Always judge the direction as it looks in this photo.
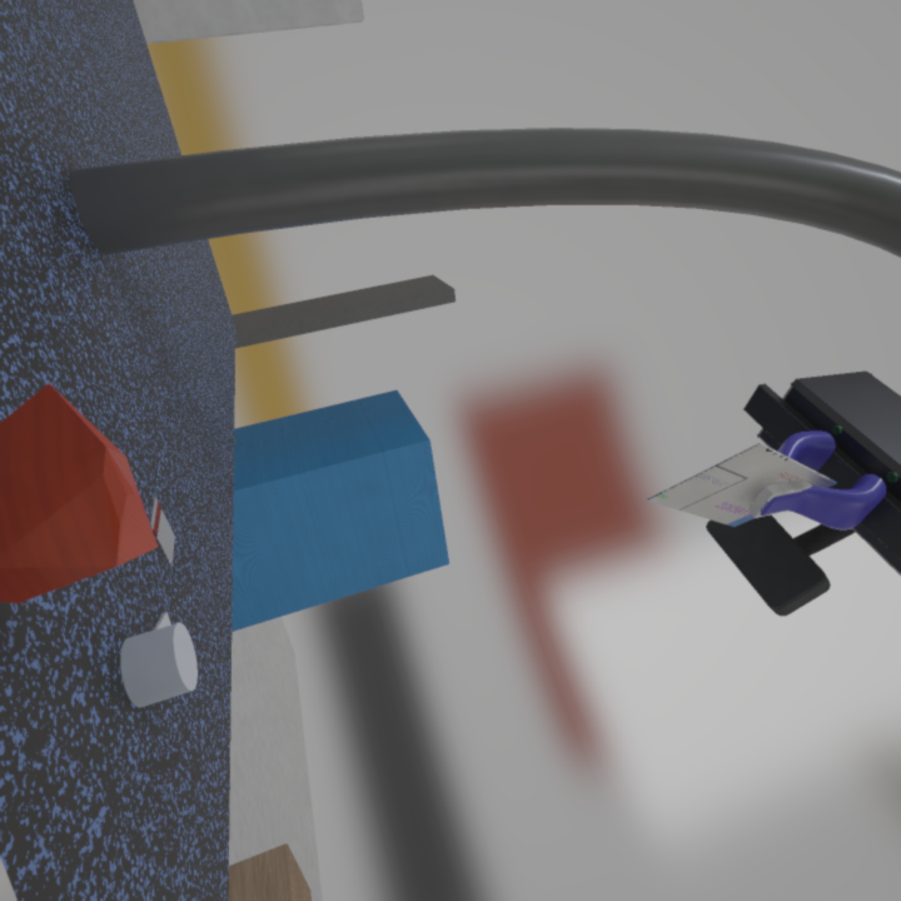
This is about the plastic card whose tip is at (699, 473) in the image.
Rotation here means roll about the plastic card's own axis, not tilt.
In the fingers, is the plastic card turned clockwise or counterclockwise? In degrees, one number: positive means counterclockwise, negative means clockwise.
-17
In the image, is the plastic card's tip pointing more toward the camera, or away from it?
Toward
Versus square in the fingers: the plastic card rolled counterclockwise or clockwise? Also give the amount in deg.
Clockwise, 17 deg
